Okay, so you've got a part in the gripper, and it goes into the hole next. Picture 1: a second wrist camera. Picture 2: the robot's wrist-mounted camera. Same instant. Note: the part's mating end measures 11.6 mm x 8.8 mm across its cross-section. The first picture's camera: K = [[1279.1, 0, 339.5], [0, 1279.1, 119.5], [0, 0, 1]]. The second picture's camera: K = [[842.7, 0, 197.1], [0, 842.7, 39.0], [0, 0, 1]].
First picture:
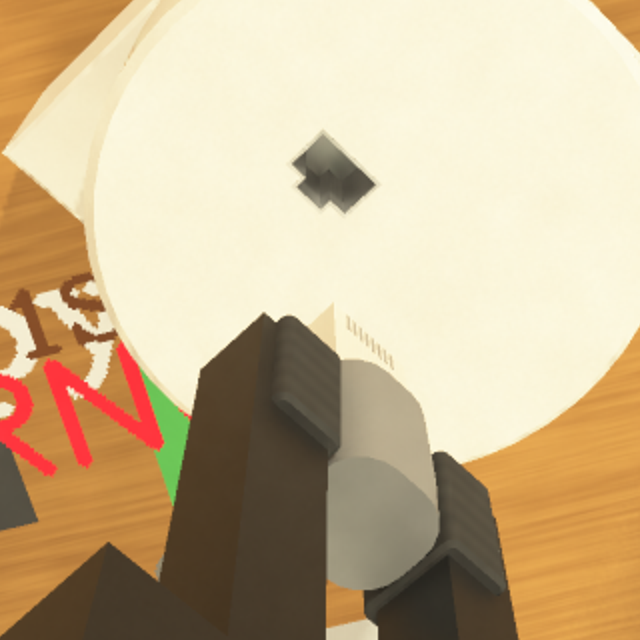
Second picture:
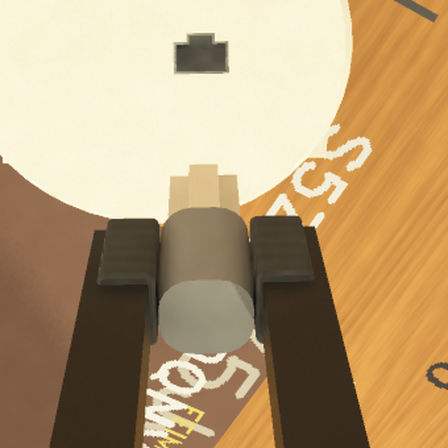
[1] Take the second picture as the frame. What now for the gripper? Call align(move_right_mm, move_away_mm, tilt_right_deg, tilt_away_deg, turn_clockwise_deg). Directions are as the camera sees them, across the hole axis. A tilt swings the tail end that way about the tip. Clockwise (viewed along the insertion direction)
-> align(0.0, -0.2, 0, 0, 0)
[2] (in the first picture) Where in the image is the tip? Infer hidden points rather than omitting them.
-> [348, 351]
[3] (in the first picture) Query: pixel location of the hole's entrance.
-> [333, 174]
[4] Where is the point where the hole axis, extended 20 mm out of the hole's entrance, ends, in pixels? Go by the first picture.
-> [337, 221]
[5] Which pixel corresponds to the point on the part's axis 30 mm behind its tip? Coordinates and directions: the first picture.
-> [360, 504]
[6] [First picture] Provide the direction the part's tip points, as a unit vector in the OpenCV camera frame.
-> [-0.03, -0.30, 0.95]
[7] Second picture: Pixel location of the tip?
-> [203, 190]
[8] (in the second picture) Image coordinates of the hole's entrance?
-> [201, 57]
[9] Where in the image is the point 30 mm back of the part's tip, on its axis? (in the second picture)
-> [206, 302]
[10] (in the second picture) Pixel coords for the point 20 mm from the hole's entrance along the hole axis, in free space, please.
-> [201, 92]
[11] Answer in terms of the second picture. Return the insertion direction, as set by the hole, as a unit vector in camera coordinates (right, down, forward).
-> [0.00, -0.36, 0.93]
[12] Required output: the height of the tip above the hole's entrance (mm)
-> 61 mm
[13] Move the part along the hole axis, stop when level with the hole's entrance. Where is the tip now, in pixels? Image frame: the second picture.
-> [201, 58]
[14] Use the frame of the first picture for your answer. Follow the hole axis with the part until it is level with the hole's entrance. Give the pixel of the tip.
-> [334, 173]
